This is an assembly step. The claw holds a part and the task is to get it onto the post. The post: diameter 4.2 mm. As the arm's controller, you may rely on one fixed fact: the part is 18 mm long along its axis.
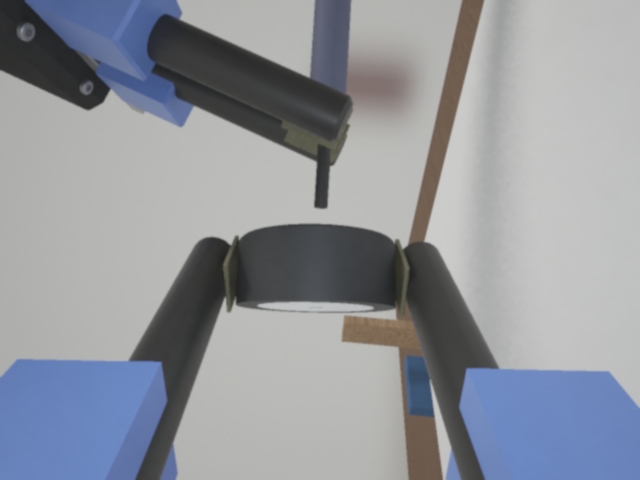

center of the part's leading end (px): (317, 242)
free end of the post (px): (320, 207)
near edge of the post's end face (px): (320, 206)
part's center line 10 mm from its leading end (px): (316, 278)
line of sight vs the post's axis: 79 deg
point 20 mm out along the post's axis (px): (316, 274)
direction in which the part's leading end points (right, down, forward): [0.02, -0.98, 0.22]
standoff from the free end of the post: 12 mm
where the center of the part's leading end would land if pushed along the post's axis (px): (319, 201)
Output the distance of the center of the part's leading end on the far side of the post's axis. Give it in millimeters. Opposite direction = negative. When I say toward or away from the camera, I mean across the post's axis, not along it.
-9
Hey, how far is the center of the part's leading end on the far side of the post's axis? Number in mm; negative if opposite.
-9
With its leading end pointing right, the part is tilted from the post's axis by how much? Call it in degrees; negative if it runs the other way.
-2
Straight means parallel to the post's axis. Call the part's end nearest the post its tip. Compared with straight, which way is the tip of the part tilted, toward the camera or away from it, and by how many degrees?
Away from the camera, 5°
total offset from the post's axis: 9 mm
